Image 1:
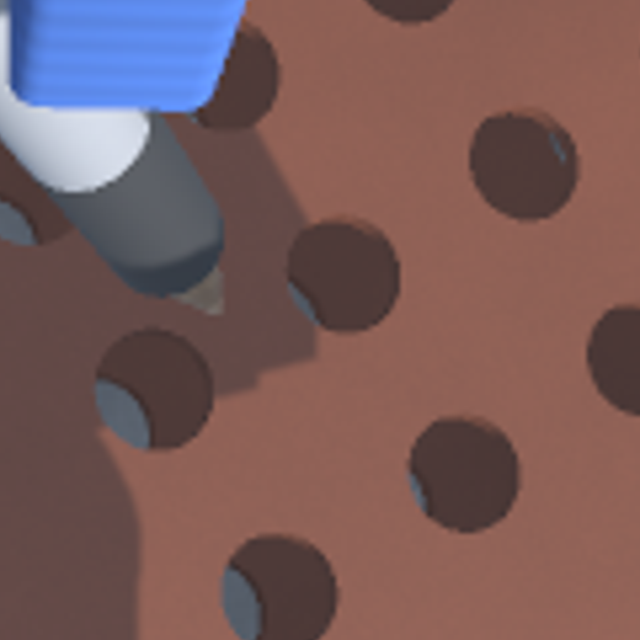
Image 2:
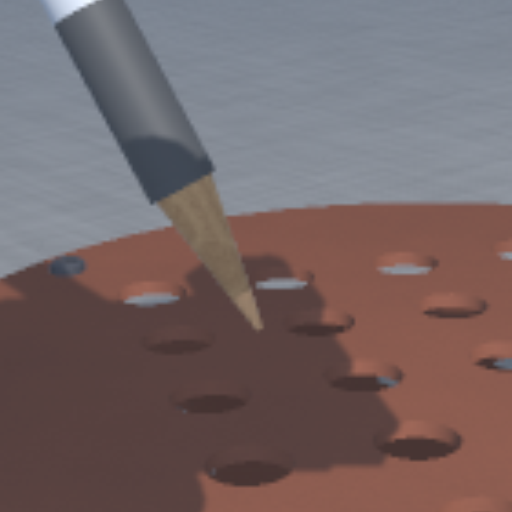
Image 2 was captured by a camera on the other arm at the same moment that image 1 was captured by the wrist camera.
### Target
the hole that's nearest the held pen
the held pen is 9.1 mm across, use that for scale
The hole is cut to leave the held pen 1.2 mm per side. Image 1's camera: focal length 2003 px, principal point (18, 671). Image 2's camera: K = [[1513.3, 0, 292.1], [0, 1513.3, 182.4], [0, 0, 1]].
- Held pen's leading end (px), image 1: (217, 309)
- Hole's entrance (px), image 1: (154, 390)
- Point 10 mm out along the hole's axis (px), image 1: (185, 367)
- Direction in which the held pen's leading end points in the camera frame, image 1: [0.29, 0.10, 0.95]
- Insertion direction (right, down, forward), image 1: [-0.20, 0.07, 0.98]
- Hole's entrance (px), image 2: (249, 464)
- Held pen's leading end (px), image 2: (259, 328)
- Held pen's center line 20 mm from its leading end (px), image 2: (183, 187)
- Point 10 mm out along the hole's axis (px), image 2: (247, 391)
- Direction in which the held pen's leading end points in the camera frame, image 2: [0.47, 0.88, 0.07]
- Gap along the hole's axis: 17.1 mm
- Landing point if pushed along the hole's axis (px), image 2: (263, 453)
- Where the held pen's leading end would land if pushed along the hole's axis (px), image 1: (162, 353)
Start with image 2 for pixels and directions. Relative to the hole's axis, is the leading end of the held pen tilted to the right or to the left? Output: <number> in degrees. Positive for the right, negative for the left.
26
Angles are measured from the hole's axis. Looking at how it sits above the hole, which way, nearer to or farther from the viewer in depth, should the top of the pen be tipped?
Toward the viewer
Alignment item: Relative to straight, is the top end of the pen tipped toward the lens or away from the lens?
The top end is tipped 12° away from the lens.
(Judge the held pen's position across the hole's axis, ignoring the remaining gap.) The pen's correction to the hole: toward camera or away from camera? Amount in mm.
Toward camera, 3.0 mm.
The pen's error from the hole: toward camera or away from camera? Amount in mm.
Away from camera, 3.0 mm.
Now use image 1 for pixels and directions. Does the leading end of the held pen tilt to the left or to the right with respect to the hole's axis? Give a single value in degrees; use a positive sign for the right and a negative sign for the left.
29
